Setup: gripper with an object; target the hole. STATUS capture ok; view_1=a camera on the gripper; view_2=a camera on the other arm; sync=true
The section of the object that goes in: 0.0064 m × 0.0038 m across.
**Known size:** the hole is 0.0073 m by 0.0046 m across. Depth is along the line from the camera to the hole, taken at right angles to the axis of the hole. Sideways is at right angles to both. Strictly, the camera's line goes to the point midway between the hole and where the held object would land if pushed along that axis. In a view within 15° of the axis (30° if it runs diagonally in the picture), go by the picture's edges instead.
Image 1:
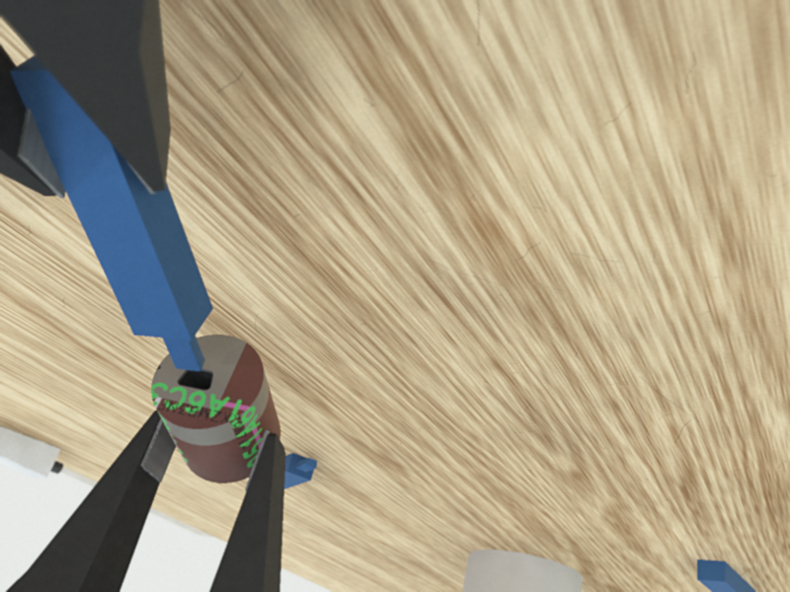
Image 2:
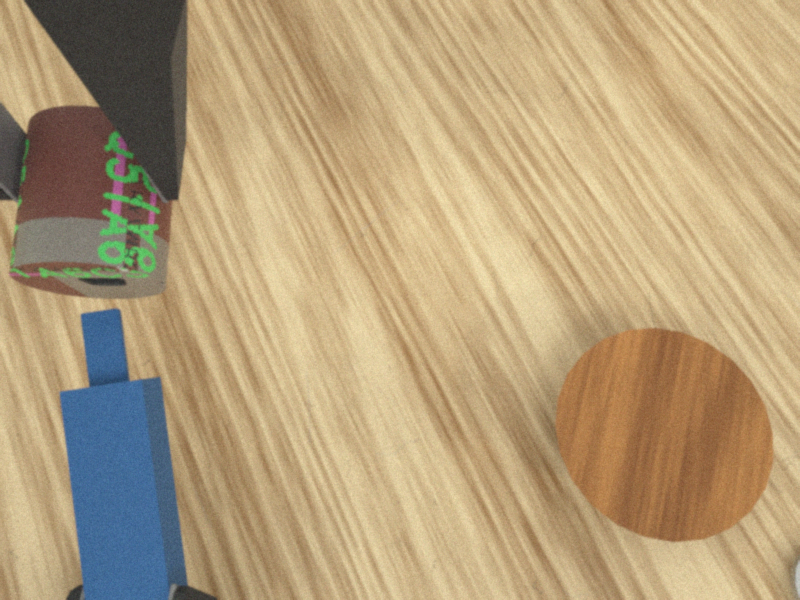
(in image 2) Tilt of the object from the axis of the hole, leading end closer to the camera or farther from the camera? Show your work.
If it were straight, the object would be seen about 78° from end-on
It's seen about 84° from end-on
Its tail end leans 84 - 78 = 6° farther from the camera, so its leading end points closer to the camera
Answer: Closer

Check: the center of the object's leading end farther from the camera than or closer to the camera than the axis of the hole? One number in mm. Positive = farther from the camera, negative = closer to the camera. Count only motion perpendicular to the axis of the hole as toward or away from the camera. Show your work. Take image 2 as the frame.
Image 2: leading end at [102, 311], hole at [104, 281]
Image 1: leading end at [191, 364], hole at [196, 378]
Let g be the gap along the axis, d the offset away from image 2's camera, and s the offset to the right in image 2
s ≈ 0.1 mm
In image 2 it looks 5.0 mm out along the axis: 0.97 g + 0.24 d = 5.0
In image 1 it looks 0.2 mm across the axis (right is positive): 0.9 d - 0.43 s = 0.2
Solving: g = 5.1 mm, d = 0.3 mm
Answer: 0.3

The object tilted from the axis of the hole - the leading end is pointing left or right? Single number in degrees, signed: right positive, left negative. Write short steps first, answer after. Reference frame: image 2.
Leading end at [102, 311]
30 mm back along its center line: [125, 488]
If it were straight, that would be at [85, 493]
The difference has a component of 40.0 px right
At about 6.54 px/mm, that's 40.0 / 6.54 = 6.1 mm
Its tail end leans asin(6.1 / 30) = 12° that way, so its leading end points left
Answer: -12

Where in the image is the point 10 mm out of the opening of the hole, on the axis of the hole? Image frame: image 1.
[185, 352]

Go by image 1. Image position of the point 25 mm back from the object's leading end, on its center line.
[153, 273]

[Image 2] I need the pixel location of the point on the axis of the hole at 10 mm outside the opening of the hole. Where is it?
[99, 339]

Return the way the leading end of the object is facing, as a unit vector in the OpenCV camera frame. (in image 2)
[-0.15, -0.99, 0.06]

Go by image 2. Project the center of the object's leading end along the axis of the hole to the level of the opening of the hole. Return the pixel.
[105, 282]

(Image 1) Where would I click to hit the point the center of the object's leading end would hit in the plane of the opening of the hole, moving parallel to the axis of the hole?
[197, 376]
